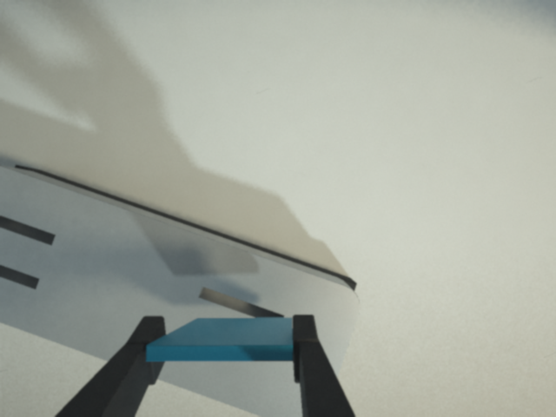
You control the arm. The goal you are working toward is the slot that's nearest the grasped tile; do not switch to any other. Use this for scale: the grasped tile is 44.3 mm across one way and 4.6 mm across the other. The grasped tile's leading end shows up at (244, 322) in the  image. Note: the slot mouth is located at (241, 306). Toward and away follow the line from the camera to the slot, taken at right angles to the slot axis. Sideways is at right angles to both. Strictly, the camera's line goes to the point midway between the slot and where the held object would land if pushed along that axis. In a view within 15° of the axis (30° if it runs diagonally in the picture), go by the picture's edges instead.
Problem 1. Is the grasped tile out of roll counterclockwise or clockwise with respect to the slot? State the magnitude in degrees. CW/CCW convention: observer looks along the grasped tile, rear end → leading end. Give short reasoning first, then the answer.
Across its leading end, its midline runs from (197, 322) to (291, 322)
Matched to the slot, that would run from (200, 306) to (289, 339)
So it's rolled about 20° counterclockwise
Answer: Counterclockwise, 20°

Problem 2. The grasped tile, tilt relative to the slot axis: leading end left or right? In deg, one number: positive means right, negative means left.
4

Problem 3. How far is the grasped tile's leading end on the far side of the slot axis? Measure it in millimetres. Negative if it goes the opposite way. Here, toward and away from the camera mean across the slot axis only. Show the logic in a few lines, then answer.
Leading end at (244, 322), slot at (241, 306)
Gap along the axis ≈ 18.8 mm
Pushed straight in, it lands at (248, 312)
Its miss has a component of 2.2 px away from the camera
Scale that way ≈ 1.93 px/mm
Offset = 2.2 / 1.93 = 1.1 mm
Answer: 1.1

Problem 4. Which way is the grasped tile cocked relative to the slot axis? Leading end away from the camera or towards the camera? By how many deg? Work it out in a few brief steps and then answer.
If it were straight, the grasped tile would be seen about 18° from end-on
It's seen about 11° from end-on
Its rear end leans 18 - 11 = 7° towards the camera, so its leading end points away from the camera
Answer: Away, 7°
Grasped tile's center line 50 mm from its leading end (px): (224, 347)
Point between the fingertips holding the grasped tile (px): (229, 335)
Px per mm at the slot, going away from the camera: 1.9
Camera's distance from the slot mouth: 18.7 cm
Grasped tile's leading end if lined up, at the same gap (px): (236, 316)
